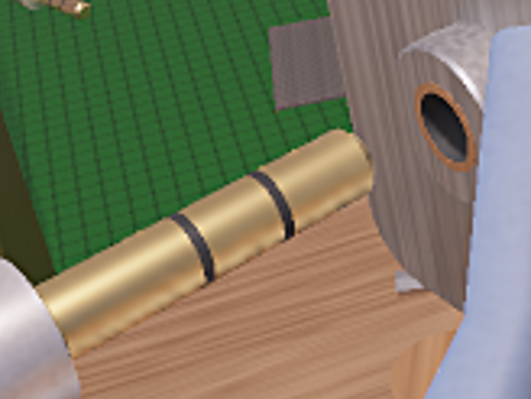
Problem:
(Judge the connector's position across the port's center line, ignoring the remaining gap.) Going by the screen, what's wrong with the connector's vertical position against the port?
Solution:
It's high

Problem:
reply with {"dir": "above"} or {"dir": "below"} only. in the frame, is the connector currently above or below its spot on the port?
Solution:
{"dir": "above"}

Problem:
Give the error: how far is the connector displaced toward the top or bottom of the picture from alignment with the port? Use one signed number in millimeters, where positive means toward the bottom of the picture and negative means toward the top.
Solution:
-1.3 mm
